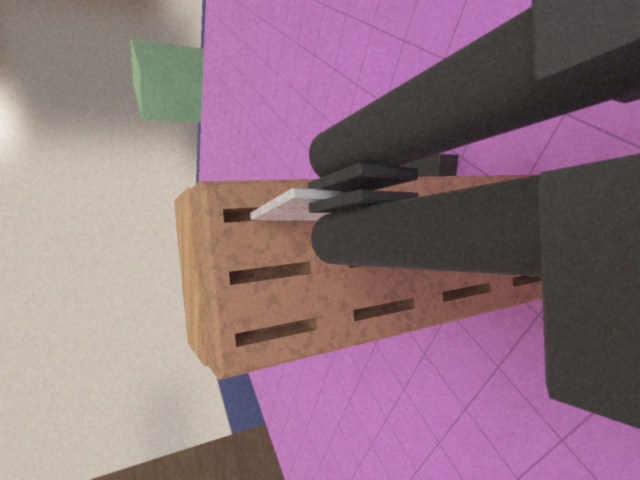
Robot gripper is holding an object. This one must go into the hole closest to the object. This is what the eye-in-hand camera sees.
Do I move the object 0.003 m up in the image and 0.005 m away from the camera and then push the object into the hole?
No. That move goes the wrong way. Tilt the object's tail end 4° down in the image, pivoting on its leading end. Roll it 4° counterclockwise, as seen from its tail end. Shift the object 0.003 m up in the image and 0.005 m toward the camera. Then slide it straight in.
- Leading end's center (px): (290, 216)
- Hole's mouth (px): (266, 213)
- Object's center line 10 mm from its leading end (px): (303, 211)
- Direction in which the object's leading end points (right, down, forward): [-0.44, 0.10, 0.89]
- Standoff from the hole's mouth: 0.004 m
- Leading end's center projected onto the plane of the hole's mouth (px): (285, 217)
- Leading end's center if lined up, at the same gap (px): (270, 212)
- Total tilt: 4°
